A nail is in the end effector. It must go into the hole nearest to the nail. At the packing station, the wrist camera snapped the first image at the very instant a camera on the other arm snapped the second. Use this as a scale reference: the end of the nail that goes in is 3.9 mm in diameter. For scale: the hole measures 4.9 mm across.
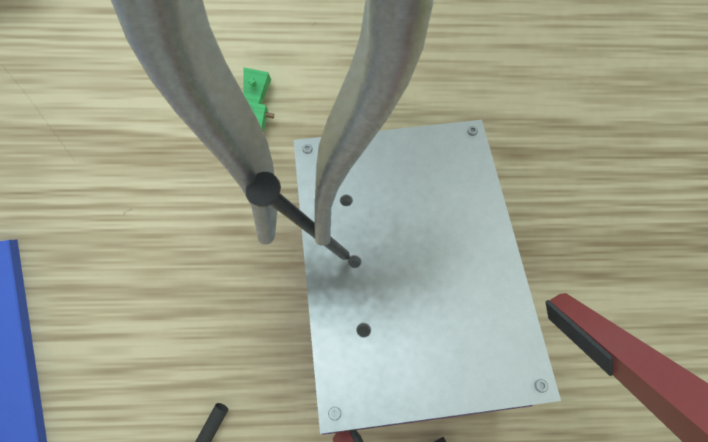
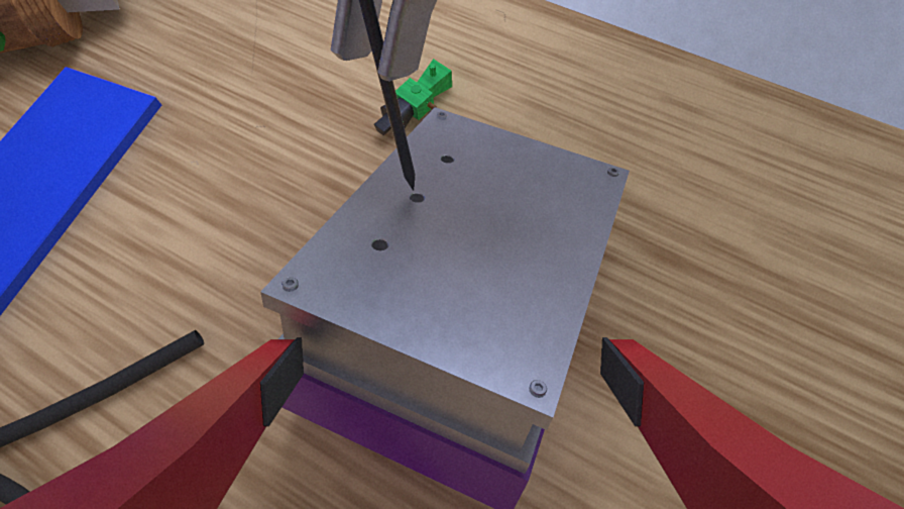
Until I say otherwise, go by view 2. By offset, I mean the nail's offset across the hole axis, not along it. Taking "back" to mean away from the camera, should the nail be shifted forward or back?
forward
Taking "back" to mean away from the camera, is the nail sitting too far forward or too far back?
too far back
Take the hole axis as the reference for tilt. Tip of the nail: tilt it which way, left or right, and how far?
16° to the left
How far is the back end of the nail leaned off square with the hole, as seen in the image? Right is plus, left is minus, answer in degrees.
-16°
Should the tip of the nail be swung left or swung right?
It should be swung left.
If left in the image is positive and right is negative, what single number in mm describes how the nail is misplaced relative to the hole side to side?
+1 mm
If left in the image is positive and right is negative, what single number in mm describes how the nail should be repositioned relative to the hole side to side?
-1 mm
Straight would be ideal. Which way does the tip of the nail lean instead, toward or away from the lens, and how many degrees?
Toward the lens, 4°
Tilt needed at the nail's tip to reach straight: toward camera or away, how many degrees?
Away, 4°
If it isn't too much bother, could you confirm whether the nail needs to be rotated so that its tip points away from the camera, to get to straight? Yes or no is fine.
Yes
